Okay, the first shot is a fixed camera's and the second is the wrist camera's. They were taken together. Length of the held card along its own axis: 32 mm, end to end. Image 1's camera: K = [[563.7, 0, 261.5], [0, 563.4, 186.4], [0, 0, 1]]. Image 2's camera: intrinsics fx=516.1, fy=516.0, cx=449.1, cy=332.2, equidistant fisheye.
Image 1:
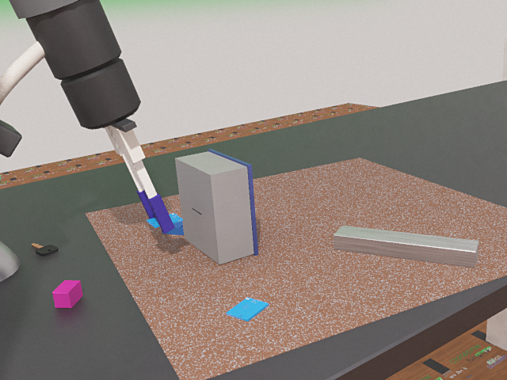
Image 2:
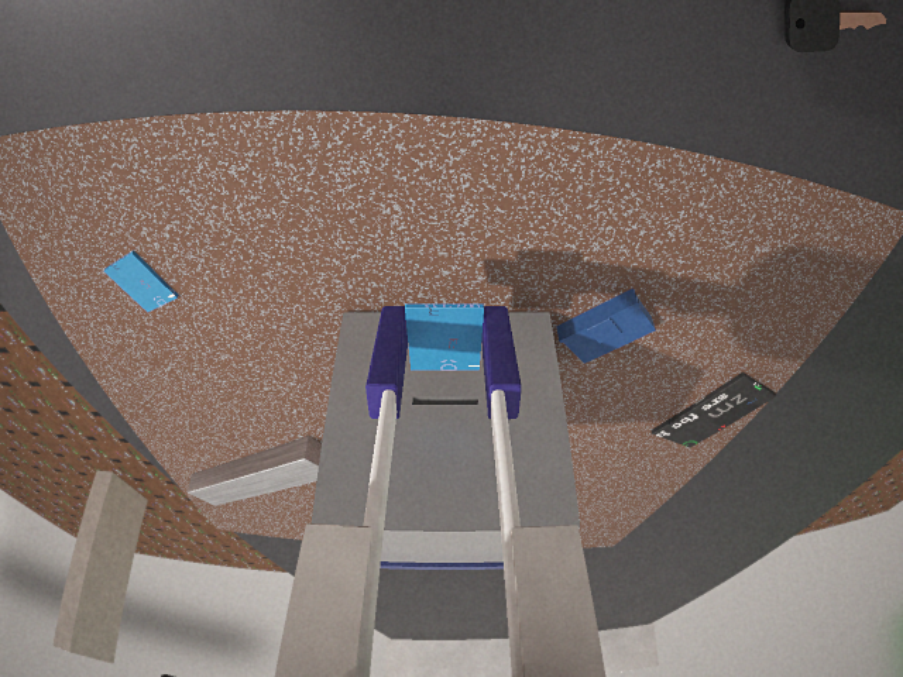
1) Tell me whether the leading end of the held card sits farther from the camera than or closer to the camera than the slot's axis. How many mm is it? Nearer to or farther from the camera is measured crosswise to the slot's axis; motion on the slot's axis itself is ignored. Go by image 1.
0.1 mm farther
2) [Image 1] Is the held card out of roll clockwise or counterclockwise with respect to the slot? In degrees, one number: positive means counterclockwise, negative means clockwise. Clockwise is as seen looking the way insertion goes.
0
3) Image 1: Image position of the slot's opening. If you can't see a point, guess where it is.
(196, 212)
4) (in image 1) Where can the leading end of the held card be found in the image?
(178, 216)
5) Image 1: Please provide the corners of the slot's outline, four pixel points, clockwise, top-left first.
(191, 207), (201, 213), (201, 216), (192, 210)
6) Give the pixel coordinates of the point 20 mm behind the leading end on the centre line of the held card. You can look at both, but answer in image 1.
(161, 221)
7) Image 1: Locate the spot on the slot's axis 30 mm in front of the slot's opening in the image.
(171, 218)
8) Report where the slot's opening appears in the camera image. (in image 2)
(445, 401)
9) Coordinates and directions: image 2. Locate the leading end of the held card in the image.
(445, 367)
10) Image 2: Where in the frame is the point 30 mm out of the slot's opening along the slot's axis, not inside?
(444, 353)
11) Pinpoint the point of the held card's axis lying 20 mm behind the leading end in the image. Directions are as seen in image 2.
(444, 331)
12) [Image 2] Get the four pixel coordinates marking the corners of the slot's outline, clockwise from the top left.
(412, 397), (478, 397), (478, 404), (412, 404)
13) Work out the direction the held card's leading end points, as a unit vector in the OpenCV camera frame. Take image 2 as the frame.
[0.00, 0.64, 0.76]
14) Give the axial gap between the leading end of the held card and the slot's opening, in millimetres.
21.3
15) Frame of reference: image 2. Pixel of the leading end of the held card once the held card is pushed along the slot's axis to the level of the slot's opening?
(445, 400)
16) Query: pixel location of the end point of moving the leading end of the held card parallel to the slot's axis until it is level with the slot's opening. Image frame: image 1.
(196, 212)
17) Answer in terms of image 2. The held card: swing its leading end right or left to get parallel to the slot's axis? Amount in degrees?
0°
